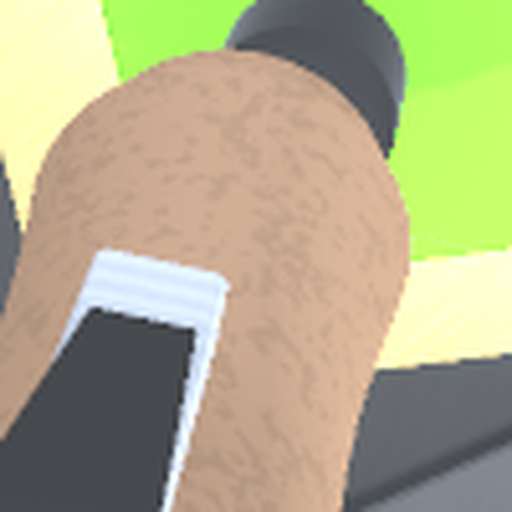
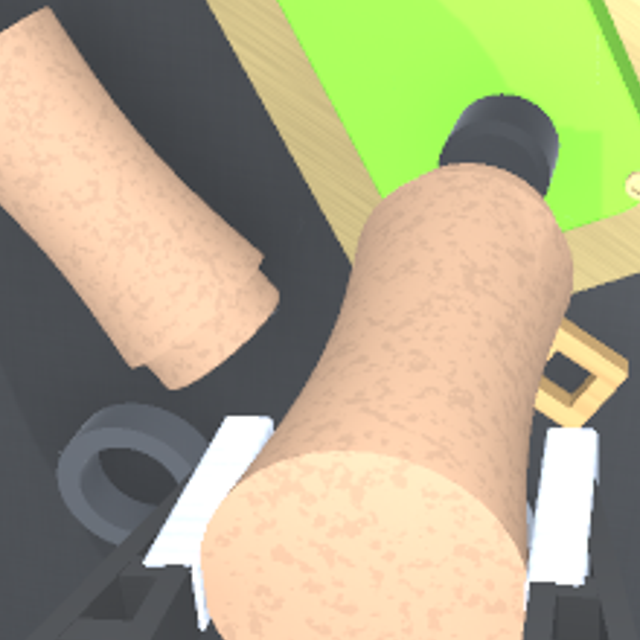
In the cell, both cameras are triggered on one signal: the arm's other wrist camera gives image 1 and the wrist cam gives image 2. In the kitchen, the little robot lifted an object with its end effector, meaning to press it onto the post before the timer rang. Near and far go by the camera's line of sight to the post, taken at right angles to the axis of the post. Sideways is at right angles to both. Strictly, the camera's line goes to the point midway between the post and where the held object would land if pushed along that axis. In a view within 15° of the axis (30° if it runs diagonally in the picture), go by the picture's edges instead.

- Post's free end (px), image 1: (295, 125)
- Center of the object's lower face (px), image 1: (233, 191)
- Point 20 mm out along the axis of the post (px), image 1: (270, 202)
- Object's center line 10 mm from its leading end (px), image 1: (219, 239)
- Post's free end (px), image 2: (491, 177)
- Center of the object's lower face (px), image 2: (473, 244)
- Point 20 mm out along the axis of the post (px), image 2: (471, 225)
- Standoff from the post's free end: 19.6 mm
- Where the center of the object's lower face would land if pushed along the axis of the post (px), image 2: (492, 195)
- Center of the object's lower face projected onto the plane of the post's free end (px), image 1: (261, 117)
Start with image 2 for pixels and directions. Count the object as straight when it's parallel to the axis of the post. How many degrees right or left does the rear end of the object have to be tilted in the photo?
2° left.
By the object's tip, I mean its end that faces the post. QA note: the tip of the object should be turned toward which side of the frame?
Right
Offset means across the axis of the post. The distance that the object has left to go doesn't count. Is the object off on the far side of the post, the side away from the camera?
Yes
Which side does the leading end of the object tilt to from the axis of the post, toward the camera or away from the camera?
Away
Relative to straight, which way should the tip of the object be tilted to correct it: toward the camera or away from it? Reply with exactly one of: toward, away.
toward
